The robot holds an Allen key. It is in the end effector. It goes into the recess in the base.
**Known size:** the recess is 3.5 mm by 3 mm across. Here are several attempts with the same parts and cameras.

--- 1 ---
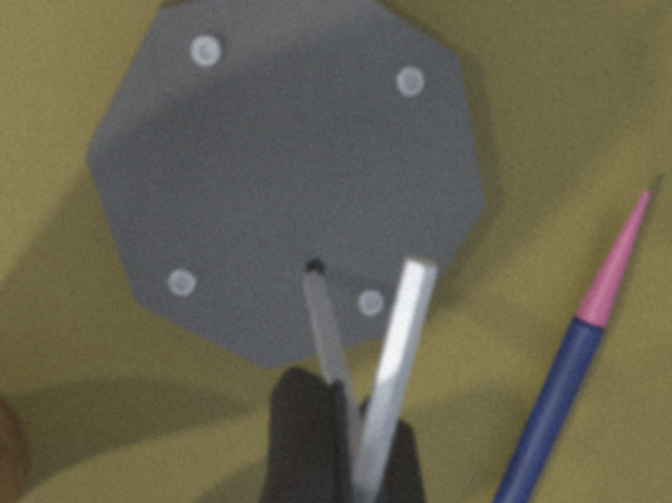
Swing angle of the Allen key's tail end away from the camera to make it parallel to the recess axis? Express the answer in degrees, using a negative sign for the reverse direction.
2
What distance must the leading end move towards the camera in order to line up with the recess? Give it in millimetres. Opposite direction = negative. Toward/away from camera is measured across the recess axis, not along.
-1
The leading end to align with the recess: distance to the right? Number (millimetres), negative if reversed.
1

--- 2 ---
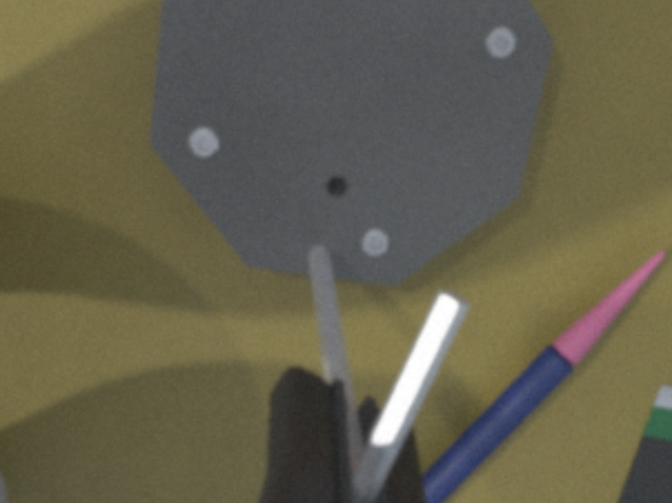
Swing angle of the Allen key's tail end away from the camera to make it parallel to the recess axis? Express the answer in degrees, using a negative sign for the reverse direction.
-4
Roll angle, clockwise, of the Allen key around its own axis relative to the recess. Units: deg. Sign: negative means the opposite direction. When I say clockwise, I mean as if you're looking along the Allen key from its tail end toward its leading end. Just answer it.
-10
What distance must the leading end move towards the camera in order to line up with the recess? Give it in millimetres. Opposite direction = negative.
7
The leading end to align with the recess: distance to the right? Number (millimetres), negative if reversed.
6

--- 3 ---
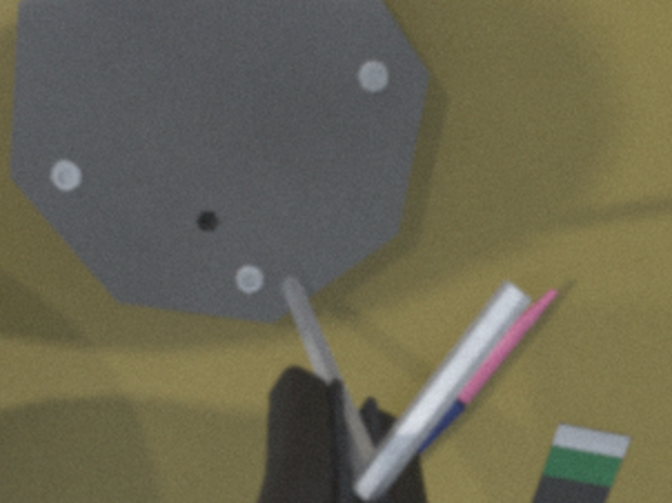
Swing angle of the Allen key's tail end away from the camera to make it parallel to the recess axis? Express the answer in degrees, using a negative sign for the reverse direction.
1
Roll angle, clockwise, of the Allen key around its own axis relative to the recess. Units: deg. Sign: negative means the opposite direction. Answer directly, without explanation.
4
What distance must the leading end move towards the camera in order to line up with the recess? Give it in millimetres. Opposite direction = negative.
10
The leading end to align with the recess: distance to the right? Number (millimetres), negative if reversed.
-11

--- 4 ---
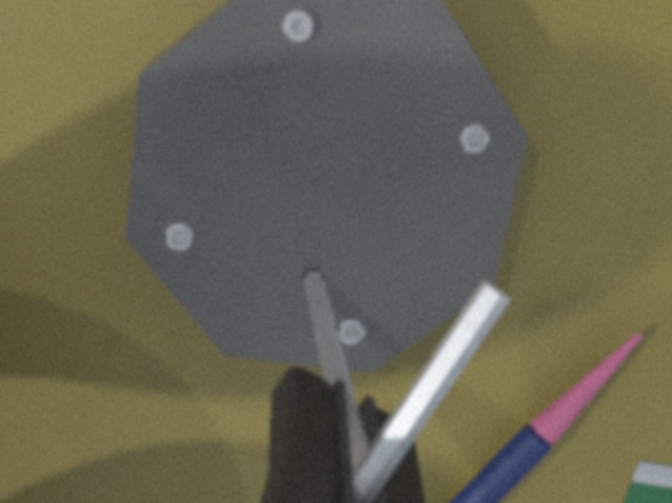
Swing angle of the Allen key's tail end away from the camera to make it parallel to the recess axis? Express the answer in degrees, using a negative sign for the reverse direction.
0
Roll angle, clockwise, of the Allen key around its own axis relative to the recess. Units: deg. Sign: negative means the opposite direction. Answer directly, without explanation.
0
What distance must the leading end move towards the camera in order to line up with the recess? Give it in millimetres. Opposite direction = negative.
0
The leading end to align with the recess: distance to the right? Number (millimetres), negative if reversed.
0
